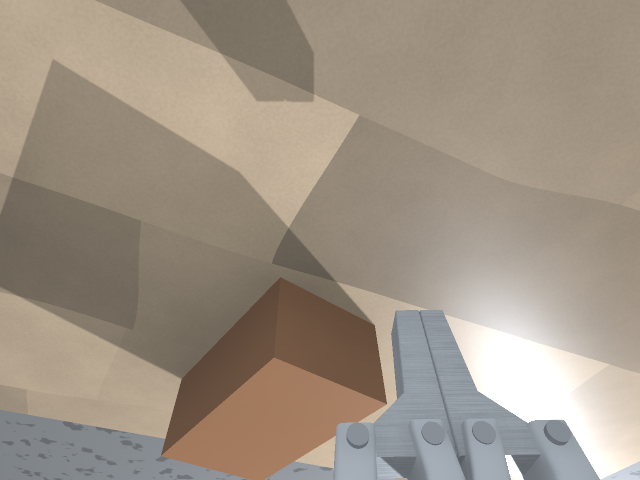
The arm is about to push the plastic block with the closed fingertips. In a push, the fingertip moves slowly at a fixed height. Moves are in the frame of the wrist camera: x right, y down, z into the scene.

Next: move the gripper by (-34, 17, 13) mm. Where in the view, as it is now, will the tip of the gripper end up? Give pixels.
(296, 368)

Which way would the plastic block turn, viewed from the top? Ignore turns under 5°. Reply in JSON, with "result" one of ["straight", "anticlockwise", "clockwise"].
{"result": "anticlockwise"}

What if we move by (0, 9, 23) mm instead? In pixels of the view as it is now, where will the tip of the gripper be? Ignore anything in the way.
(400, 336)

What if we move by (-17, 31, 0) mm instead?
(356, 433)

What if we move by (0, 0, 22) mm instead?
(400, 309)
